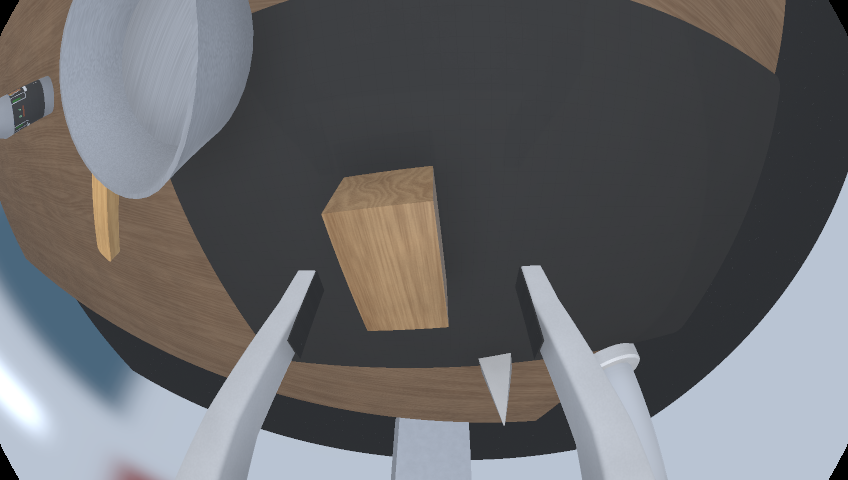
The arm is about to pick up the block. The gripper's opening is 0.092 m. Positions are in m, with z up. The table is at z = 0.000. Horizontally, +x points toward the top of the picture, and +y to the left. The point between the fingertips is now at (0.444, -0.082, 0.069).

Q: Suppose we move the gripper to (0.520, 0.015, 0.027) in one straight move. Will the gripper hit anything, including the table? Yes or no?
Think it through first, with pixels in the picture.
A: Path of the gripper's tip: (416, 280) to (236, 109)
Height above the table: 0.069 m to 0.027 m
After 0.090 m, a finger hits the pan at (171, 172).
Answer: Yes

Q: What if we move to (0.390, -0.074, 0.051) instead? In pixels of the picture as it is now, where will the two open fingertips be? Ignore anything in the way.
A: (337, 321) and (481, 320)

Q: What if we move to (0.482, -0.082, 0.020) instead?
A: (335, 165) and (506, 158)
